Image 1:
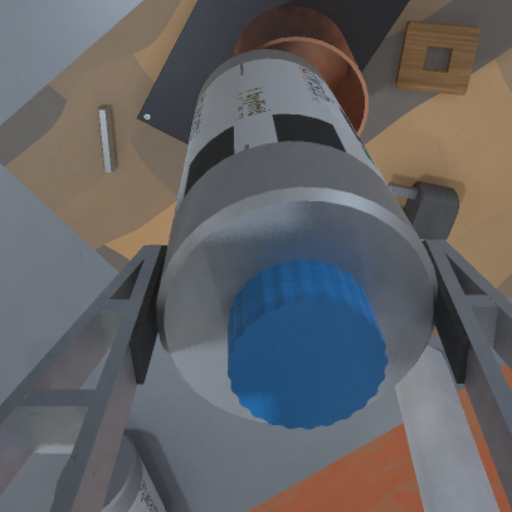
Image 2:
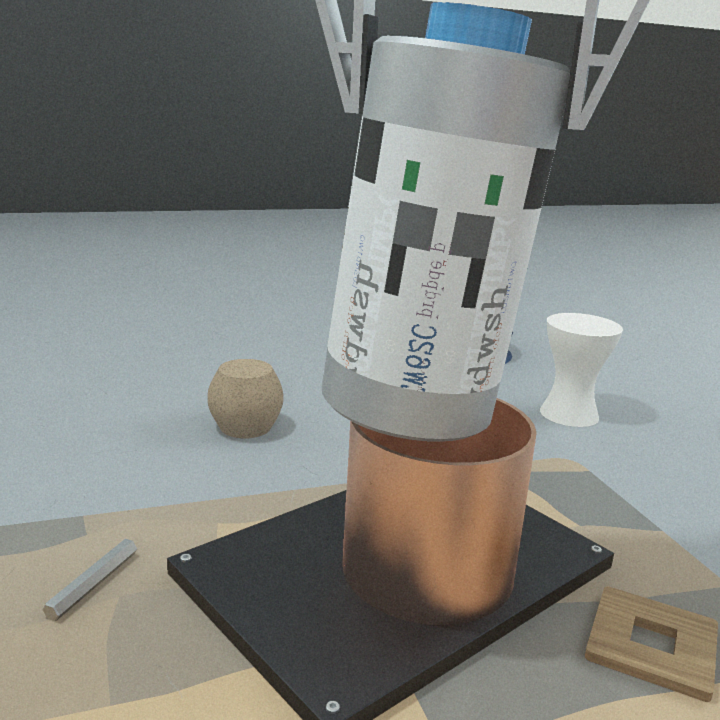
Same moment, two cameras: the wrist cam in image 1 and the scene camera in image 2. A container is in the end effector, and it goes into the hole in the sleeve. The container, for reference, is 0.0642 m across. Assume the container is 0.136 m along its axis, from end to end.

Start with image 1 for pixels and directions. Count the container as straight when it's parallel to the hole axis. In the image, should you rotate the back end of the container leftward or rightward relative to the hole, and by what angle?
Leftward, 5°
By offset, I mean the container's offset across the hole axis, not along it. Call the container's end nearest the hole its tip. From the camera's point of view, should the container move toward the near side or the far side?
Toward the near side.
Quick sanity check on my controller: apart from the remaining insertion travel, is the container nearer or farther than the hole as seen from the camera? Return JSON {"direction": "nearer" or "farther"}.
{"direction": "farther"}
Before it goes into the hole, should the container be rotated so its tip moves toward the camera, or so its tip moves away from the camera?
It should be rotated so its tip moves toward the camera.
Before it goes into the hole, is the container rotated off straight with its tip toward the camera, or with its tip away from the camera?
It's rotated with its tip away from the camera.
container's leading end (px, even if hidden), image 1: (264, 114)
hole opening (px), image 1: (295, 106)
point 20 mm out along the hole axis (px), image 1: (296, 125)
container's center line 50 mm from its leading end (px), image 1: (273, 165)
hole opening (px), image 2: (442, 420)
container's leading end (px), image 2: (405, 404)
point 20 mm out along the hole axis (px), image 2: (447, 370)
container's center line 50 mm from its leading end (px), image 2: (430, 275)
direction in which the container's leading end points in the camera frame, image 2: [-0.16, 0.93, 0.33]
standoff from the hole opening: 4.3 mm
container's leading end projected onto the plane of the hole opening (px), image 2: (404, 415)
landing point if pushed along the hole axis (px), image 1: (265, 110)
